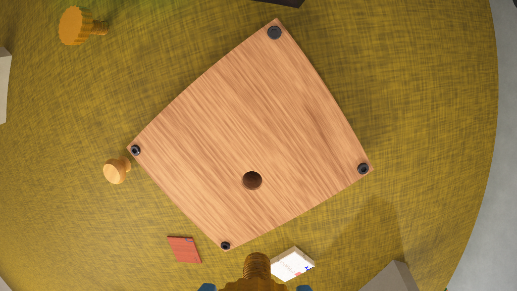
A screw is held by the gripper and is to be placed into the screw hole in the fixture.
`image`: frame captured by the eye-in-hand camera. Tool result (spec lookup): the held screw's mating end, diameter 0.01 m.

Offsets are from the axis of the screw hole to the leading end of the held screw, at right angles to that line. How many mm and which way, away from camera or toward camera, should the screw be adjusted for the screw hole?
5.9 mm toward the camera.
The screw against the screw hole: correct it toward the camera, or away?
toward the camera
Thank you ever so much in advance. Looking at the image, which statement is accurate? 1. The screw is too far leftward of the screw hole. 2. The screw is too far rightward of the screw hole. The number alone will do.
2
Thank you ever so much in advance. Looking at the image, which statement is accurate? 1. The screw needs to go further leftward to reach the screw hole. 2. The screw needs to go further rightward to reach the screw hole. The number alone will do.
1
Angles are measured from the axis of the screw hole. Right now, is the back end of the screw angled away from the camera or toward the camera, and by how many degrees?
Toward the camera, 16 degrees
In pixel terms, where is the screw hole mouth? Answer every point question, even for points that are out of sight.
[252, 180]
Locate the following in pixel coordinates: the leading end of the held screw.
[257, 262]
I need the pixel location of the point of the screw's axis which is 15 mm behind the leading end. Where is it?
[256, 287]
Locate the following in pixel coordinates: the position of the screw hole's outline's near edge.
[253, 171]
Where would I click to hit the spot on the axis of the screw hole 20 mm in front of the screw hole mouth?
[248, 200]
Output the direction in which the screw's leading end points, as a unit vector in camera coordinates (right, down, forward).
[0.02, -0.09, 1.00]
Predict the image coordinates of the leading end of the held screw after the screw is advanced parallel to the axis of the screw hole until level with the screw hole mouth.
[263, 191]
